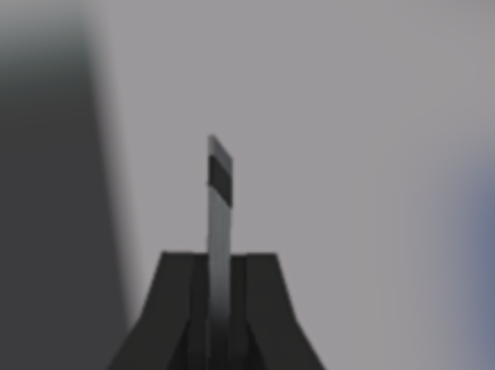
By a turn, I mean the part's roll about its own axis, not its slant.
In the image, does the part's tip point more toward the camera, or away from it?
away
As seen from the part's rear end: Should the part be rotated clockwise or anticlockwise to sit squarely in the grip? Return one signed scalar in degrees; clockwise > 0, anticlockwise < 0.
24
